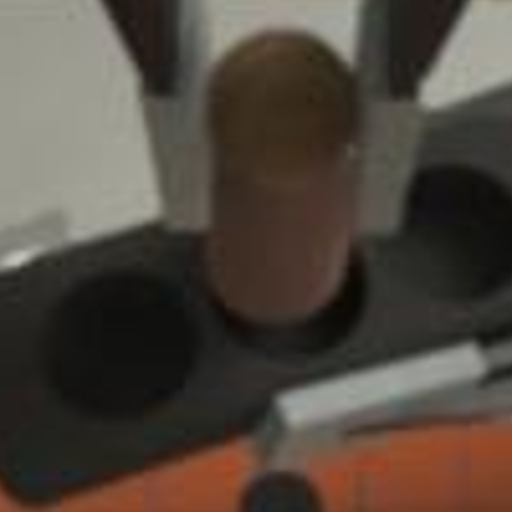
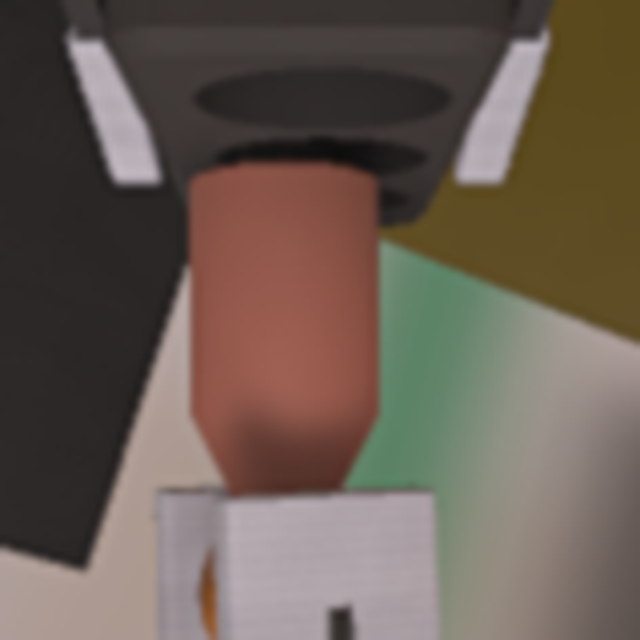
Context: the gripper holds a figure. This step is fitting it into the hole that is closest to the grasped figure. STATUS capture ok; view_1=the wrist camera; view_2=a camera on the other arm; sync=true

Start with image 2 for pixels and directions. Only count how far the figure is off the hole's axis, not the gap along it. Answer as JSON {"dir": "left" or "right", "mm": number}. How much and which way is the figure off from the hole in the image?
{"dir": "left", "mm": 4.8}
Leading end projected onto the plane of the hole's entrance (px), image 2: (284, 161)
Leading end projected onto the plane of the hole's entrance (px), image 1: (275, 265)
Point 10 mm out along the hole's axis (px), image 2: (320, 234)
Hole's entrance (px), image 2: (320, 159)
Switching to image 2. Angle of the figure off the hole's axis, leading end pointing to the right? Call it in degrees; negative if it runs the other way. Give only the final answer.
-0.4
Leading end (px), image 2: (284, 180)
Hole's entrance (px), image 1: (289, 286)
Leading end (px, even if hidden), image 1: (275, 259)
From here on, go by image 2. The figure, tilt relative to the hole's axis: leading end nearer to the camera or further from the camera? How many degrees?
Further, 1.0°
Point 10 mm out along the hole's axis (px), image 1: (290, 264)
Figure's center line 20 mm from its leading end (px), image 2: (284, 330)
